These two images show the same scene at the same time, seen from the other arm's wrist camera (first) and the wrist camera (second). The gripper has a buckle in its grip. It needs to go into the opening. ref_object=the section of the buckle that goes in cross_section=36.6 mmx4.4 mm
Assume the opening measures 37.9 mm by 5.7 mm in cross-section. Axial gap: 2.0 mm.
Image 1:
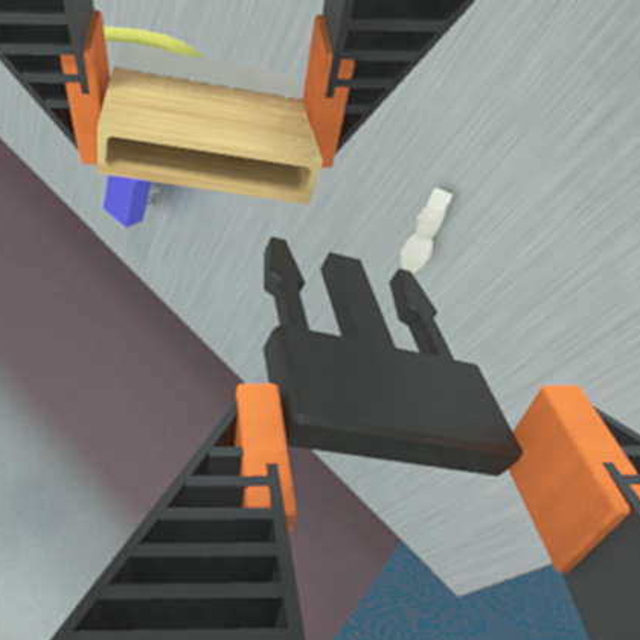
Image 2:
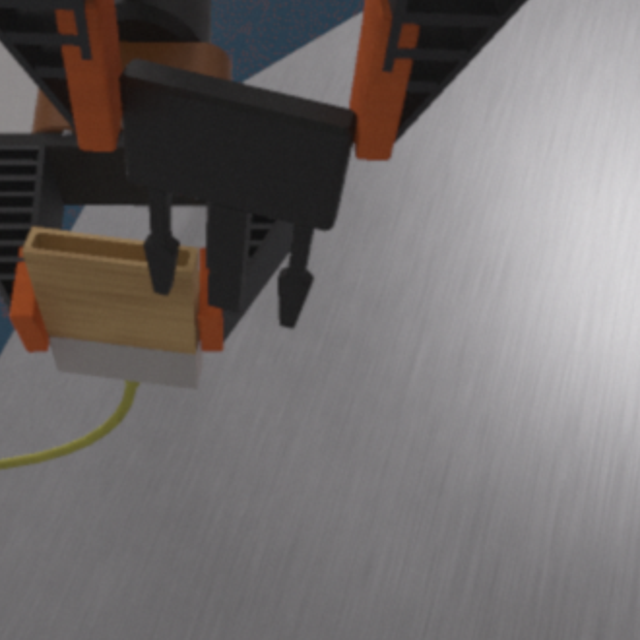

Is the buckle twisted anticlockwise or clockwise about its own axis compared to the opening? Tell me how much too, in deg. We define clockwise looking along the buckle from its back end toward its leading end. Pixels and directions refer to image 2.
clockwise, 8°

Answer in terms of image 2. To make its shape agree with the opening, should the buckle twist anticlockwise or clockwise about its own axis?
anticlockwise

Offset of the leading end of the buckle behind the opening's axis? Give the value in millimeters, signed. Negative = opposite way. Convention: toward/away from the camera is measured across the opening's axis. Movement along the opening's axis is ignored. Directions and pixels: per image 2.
-22

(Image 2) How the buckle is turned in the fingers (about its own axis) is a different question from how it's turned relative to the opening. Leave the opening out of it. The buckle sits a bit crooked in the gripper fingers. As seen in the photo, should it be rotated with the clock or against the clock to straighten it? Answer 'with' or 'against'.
against

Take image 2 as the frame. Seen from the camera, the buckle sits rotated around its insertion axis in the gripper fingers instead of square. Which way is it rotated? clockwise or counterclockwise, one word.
clockwise

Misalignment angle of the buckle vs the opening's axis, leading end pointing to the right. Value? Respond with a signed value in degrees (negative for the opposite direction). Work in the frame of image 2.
-2

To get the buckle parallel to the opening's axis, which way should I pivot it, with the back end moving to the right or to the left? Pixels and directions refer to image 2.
left
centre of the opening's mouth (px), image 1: (209, 167)
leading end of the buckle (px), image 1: (339, 262)
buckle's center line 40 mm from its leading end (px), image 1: (390, 405)
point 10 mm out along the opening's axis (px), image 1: (210, 194)
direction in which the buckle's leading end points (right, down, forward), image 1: [-0.06, -0.75, 0.65]
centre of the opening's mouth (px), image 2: (110, 249)
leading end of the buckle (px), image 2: (225, 304)
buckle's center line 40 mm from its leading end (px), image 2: (235, 143)
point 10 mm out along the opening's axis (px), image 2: (105, 214)
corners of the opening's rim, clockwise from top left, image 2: (36, 231), (191, 250), (186, 267), (29, 247)
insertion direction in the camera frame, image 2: [-0.04, 0.53, 0.85]
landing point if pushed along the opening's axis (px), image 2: (225, 310)
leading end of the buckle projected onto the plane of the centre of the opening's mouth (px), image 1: (338, 257)
